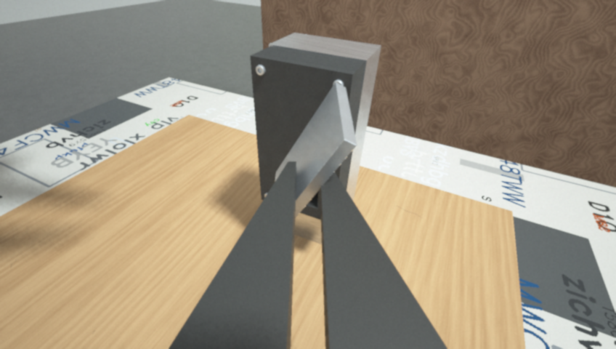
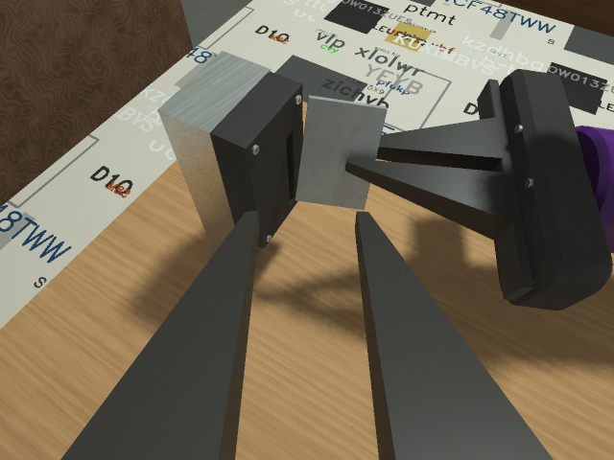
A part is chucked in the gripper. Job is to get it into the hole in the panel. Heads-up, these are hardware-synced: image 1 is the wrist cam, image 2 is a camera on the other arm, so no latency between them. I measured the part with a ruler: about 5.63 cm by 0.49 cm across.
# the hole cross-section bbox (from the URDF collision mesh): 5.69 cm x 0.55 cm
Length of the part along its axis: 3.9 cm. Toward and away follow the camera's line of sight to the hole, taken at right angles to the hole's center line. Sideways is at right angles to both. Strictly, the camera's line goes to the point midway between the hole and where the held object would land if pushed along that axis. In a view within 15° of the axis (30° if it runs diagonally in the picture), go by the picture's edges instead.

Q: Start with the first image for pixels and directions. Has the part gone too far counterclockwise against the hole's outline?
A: No
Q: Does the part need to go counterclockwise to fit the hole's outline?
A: Yes
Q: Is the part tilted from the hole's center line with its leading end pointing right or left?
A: left
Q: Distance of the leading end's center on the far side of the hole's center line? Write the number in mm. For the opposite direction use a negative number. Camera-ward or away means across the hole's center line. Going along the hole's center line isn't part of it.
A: -19.6
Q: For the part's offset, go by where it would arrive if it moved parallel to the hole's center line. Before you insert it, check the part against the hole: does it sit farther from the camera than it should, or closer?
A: Closer
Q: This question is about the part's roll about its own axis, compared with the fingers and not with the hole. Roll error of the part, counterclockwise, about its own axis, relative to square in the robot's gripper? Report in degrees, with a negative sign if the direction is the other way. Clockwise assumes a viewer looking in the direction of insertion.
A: -29
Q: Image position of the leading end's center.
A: (306, 134)
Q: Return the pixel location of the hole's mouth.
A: (315, 167)
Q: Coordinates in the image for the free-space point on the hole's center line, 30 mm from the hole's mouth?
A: (289, 202)
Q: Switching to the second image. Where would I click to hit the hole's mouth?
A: (291, 171)
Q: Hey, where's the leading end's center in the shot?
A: (301, 150)
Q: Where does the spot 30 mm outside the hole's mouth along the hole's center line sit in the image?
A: (337, 192)
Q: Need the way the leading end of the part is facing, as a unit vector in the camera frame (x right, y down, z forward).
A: [-0.99, -0.14, -0.03]
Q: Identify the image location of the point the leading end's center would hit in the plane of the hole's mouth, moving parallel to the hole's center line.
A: (287, 145)
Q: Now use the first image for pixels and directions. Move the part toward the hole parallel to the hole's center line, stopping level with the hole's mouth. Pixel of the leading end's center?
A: (313, 126)
